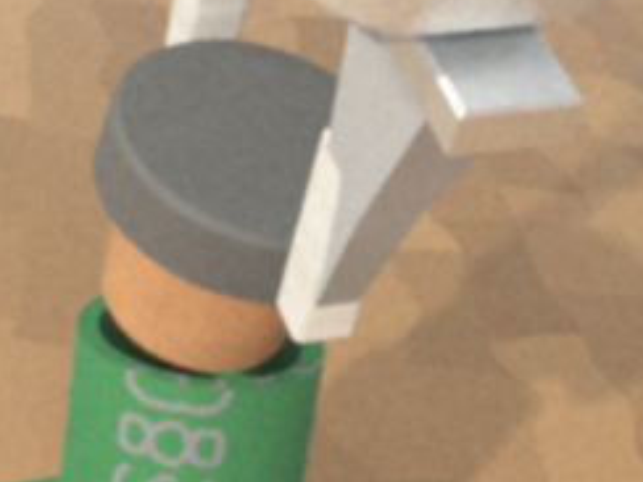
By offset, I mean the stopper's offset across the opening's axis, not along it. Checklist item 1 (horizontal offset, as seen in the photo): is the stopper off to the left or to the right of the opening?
Left
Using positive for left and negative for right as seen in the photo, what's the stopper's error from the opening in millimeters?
+1.3 mm
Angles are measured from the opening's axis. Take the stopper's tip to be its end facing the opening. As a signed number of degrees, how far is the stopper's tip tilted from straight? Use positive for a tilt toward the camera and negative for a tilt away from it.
-21°
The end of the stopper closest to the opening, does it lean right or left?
It leans left.
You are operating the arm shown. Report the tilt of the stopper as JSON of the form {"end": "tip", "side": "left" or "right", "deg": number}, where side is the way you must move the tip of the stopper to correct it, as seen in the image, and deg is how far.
{"end": "tip", "side": "right", "deg": 10}
